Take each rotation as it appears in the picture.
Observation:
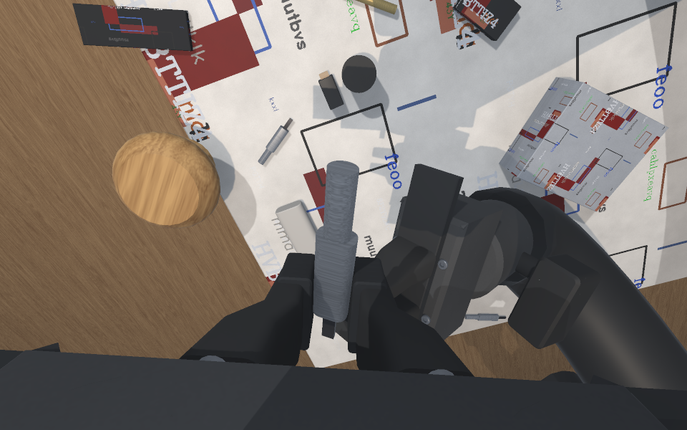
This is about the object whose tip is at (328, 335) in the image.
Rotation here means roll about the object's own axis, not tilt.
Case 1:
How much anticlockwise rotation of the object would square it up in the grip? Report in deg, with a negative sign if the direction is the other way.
16
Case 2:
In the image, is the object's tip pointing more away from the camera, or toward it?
Away
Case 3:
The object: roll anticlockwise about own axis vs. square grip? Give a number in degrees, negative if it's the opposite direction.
-16
